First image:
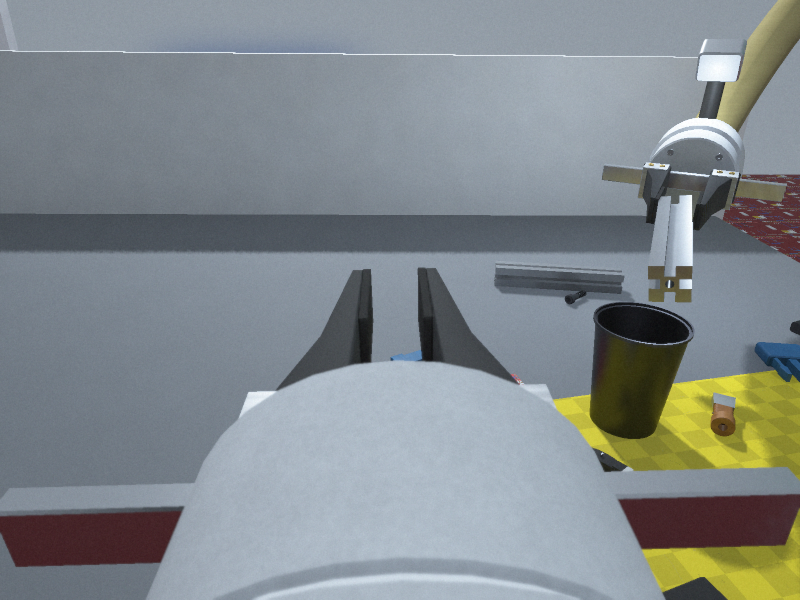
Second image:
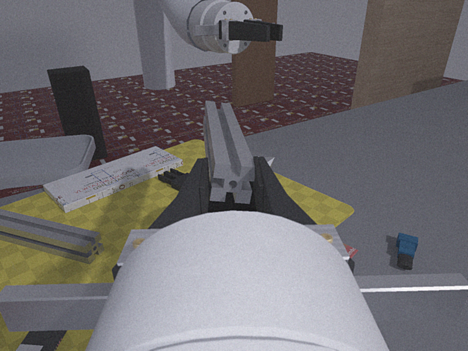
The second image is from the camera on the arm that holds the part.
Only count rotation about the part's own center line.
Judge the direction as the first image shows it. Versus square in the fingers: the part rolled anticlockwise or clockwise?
Anticlockwise
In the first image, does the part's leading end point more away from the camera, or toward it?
Toward
